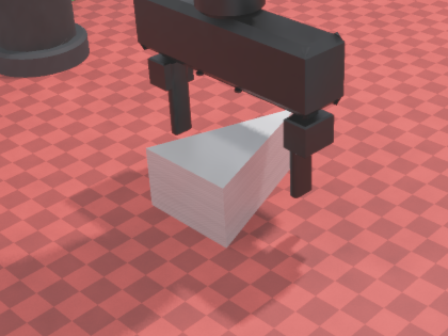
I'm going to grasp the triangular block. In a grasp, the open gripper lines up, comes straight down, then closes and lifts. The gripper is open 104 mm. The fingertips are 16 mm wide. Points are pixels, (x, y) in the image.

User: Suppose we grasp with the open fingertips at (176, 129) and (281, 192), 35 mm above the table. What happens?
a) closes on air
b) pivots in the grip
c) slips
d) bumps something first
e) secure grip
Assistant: e
